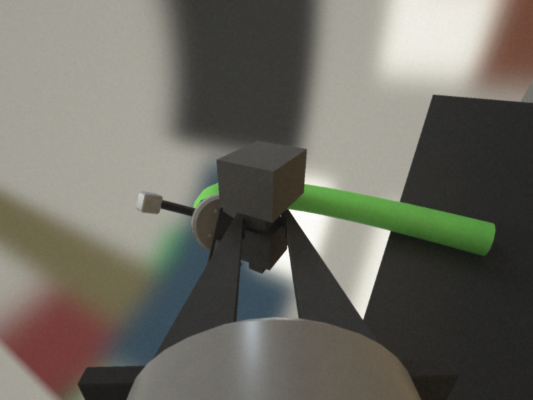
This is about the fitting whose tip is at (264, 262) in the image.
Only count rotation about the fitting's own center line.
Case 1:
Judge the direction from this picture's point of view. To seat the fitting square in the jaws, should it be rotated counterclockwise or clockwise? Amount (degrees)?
counterclockwise, 31 deg
